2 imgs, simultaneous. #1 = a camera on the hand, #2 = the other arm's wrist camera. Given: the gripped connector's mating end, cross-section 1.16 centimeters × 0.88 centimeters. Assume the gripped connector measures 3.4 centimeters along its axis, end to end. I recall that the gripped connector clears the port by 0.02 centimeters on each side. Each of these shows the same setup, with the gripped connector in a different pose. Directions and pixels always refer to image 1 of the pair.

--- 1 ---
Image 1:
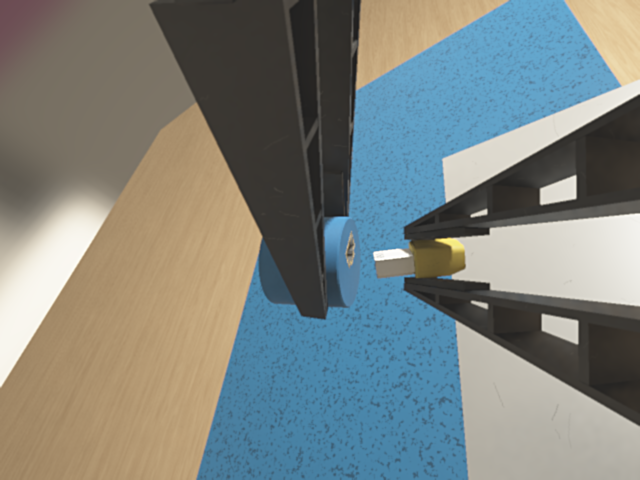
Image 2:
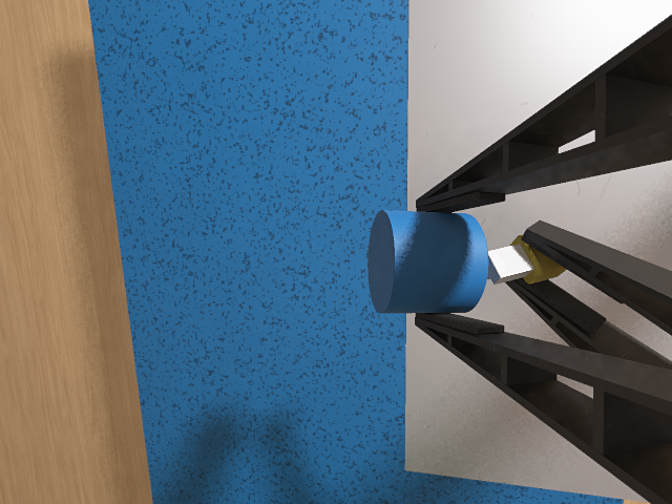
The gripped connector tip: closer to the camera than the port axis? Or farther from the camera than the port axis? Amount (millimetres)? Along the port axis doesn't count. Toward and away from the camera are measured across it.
1 mm closer
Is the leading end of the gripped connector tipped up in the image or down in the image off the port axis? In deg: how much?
8° down
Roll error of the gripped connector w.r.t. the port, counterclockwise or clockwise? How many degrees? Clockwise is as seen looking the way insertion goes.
32° clockwise
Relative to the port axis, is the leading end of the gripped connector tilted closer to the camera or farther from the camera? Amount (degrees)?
11° closer
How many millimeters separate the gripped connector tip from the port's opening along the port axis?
11 mm

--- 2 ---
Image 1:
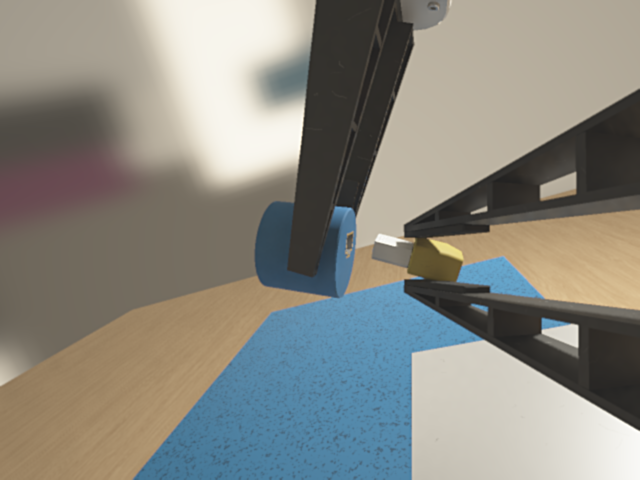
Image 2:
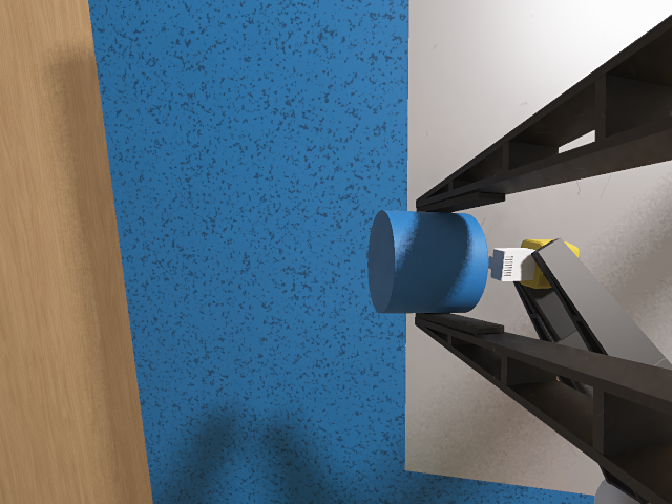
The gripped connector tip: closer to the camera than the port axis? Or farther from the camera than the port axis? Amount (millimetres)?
3 mm closer
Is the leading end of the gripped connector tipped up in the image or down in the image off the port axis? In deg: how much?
8° up
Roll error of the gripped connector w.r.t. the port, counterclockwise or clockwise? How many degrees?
8° counterclockwise
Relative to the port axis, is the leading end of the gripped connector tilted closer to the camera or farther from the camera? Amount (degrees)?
3° closer
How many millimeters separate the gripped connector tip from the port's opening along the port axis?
11 mm

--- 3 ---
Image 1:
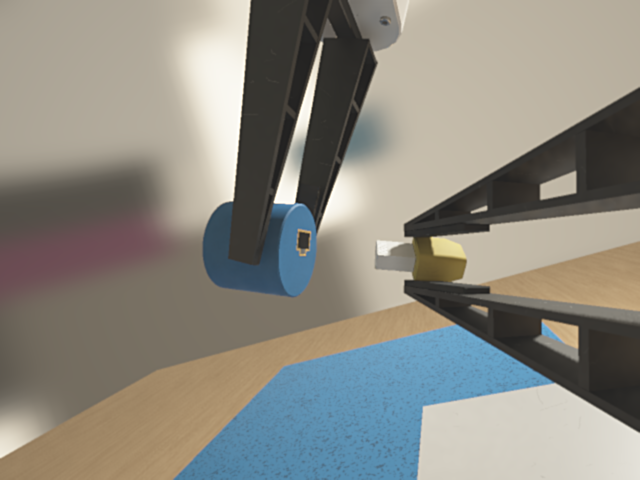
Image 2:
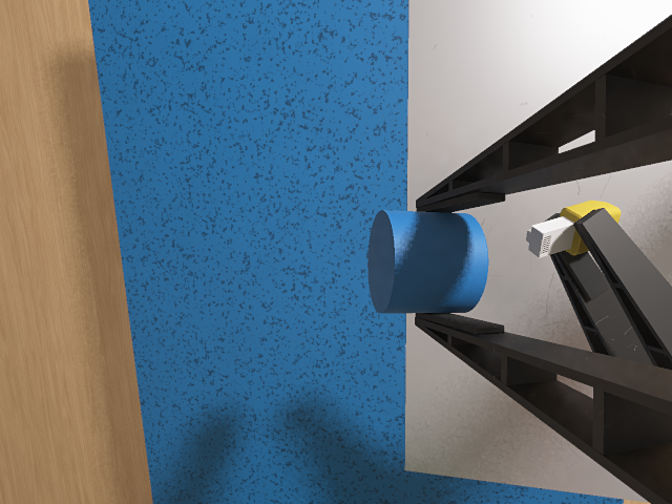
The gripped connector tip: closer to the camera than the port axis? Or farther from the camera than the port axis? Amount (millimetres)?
6 mm farther
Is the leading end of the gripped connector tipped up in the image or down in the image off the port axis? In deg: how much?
0°
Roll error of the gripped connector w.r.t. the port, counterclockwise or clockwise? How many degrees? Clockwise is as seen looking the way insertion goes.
30° counterclockwise
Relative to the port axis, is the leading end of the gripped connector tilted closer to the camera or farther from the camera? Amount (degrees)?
17° closer
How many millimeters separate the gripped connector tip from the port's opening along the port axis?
30 mm

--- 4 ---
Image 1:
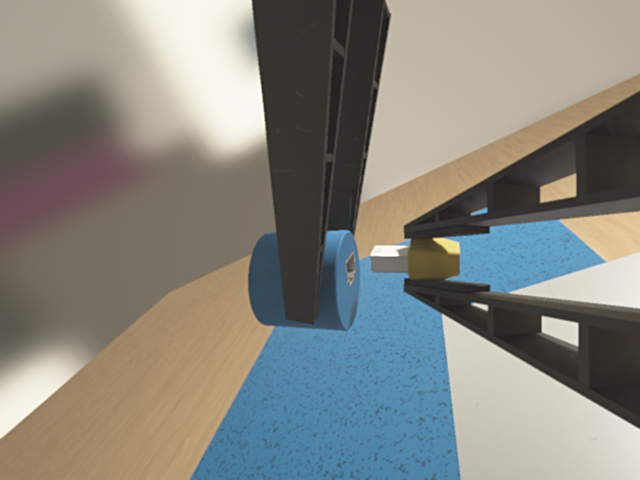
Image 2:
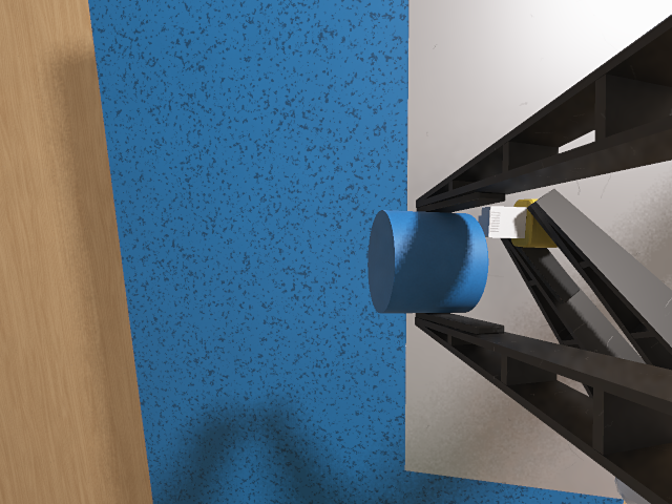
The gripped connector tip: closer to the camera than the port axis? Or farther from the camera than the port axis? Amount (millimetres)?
12 mm farther
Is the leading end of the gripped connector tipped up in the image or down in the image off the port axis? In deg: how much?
0°
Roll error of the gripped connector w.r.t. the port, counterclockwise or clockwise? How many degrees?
3° counterclockwise
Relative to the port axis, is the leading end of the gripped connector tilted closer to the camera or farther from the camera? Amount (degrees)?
0°
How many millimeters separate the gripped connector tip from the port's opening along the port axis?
6 mm

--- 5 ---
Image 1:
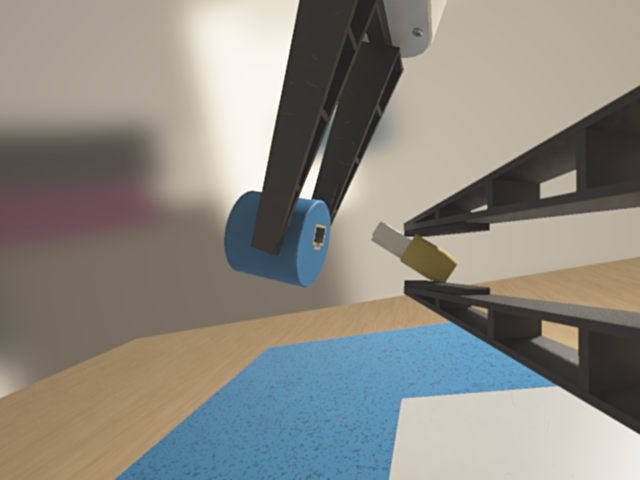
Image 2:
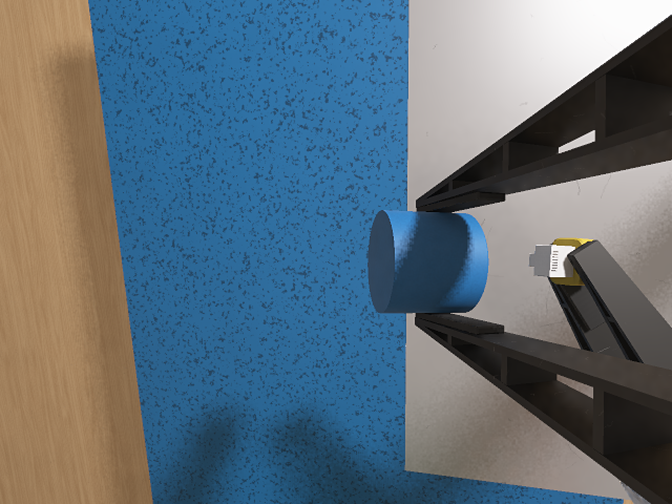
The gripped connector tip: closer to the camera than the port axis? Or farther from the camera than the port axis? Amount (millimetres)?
1 mm closer
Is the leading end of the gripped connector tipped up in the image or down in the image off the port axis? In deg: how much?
21° up
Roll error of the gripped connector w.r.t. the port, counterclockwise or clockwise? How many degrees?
0°
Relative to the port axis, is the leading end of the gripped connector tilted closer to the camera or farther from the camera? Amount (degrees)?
2° farther
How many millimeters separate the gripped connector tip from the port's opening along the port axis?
26 mm
